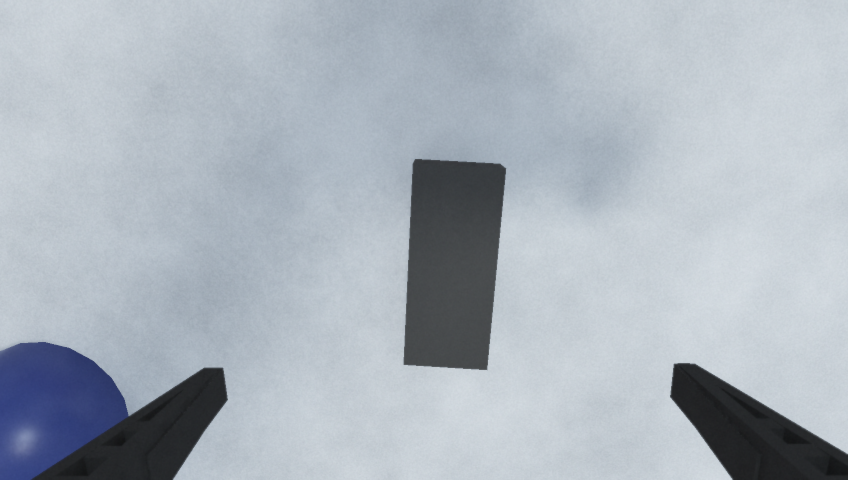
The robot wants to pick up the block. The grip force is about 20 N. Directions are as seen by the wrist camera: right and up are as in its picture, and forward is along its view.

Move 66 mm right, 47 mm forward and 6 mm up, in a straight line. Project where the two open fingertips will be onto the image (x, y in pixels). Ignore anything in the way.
(498, 320) and (809, 316)

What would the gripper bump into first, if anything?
Nothing

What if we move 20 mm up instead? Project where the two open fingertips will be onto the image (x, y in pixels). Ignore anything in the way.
(225, 289) and (671, 283)

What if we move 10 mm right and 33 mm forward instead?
(308, 349) and (647, 346)

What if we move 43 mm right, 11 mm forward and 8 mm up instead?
(426, 338) and (835, 333)
